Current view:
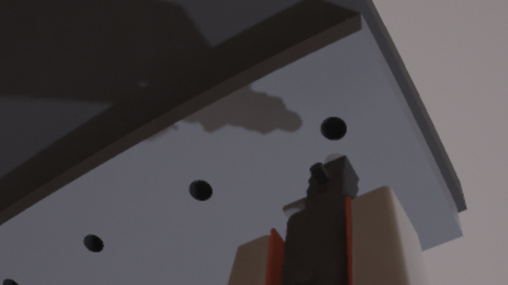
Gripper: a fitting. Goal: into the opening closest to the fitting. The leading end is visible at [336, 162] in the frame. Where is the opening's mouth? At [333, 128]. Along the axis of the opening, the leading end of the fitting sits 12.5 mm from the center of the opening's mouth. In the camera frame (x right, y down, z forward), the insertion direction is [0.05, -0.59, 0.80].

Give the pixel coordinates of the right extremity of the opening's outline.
[347, 129]
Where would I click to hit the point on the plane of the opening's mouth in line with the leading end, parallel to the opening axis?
[338, 136]
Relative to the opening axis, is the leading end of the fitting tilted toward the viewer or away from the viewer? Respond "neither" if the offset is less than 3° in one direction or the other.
neither
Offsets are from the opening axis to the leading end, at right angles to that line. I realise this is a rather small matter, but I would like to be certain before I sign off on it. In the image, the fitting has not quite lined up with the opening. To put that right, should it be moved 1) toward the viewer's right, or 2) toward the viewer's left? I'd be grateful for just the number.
2
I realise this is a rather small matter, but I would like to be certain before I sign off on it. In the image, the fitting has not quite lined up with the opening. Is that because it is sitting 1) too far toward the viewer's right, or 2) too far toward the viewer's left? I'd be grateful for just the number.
1
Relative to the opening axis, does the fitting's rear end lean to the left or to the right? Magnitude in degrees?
Left, 1°
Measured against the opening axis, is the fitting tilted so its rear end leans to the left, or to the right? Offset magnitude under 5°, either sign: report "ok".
ok
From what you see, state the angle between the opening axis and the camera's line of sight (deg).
25°
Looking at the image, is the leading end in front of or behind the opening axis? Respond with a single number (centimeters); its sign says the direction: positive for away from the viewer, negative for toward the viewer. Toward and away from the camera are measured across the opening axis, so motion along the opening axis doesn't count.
0.2
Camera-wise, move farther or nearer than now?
Nearer
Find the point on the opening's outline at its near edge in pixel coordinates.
[334, 116]
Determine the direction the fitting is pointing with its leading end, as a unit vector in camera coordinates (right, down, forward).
[0.07, -0.60, 0.80]
